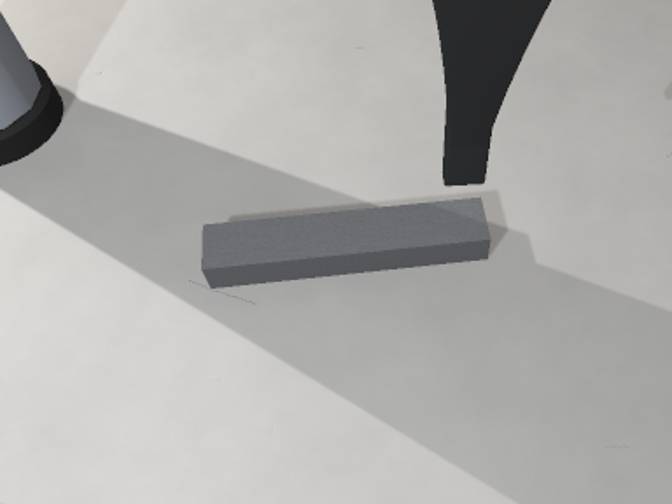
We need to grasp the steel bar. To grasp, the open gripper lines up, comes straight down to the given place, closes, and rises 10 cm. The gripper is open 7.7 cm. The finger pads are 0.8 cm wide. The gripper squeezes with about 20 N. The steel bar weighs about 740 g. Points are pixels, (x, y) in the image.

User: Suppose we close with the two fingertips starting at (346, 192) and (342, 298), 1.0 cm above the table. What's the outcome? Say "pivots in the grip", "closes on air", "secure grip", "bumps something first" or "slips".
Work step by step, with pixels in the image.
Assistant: Way in: clear.
The fingers overlap it by 0.9 cm from their tips.
Width at the pads: 3.2 cm
Once gripped, the pads press on it about 5° from head-on.
Weight: about 740 g
Center of mass: (347, 242), 0.2 cm horizontally from the middle of where it's gripped
The pads can hold that.
Answer: secure grip
